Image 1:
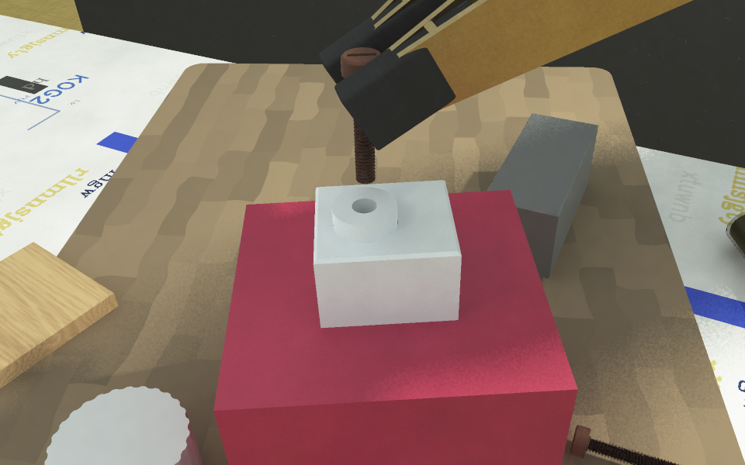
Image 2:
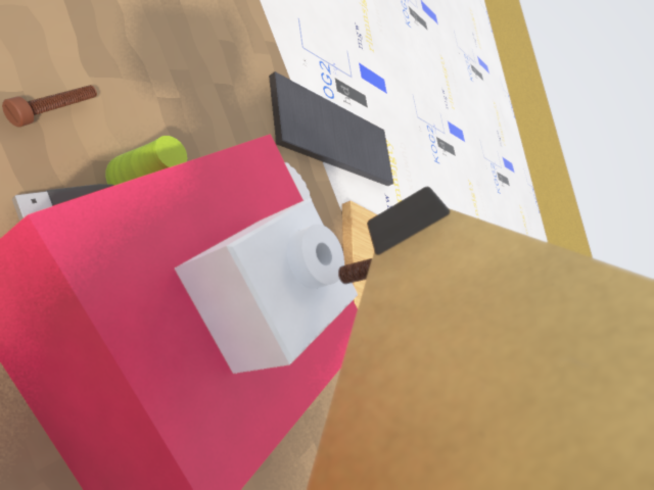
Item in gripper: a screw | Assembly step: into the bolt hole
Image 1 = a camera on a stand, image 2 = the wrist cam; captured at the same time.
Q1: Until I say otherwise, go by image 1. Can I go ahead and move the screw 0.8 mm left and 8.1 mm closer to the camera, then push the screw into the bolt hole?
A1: Yes. It's already straight, so go ahead.
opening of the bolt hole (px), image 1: (364, 205)
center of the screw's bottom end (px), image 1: (365, 179)
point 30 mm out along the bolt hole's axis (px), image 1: (359, 115)
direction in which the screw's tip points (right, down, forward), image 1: [0.02, 0.80, 0.60]
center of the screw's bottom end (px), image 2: (343, 275)
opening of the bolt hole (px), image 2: (324, 254)
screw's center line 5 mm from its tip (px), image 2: (356, 271)
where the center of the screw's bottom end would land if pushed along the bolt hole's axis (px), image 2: (334, 277)
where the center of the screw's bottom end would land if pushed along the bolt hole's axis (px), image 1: (366, 189)

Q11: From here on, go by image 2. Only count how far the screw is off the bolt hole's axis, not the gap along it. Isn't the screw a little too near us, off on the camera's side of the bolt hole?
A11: No

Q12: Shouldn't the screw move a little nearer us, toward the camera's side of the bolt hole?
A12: Yes
